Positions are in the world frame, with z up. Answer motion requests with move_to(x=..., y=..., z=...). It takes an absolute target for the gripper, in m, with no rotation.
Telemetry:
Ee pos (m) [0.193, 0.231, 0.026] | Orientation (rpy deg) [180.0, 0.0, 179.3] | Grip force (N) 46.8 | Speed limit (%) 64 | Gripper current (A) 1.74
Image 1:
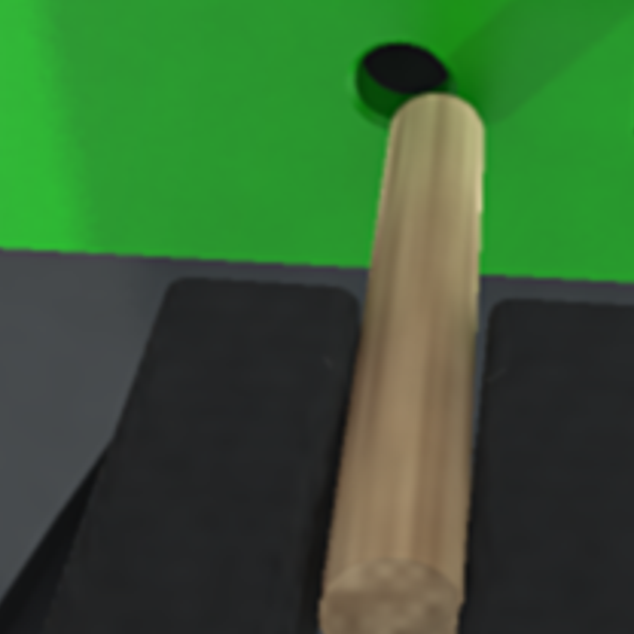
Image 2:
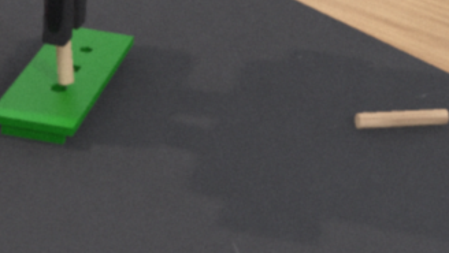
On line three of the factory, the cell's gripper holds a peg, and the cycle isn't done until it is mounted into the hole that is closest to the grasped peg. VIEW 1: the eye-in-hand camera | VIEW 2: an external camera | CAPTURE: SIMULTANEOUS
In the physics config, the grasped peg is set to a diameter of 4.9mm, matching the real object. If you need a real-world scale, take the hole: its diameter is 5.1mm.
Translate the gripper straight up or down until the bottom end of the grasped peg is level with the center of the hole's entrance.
move_to(x=0.193, y=0.231, z=0.024)
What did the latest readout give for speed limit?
64%
